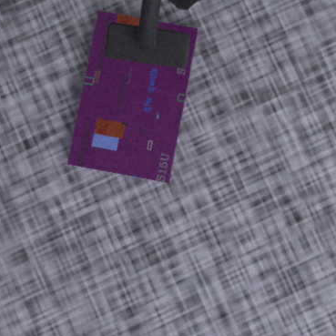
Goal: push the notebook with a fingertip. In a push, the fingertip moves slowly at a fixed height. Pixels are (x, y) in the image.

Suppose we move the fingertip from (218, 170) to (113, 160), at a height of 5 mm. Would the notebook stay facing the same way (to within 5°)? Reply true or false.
false
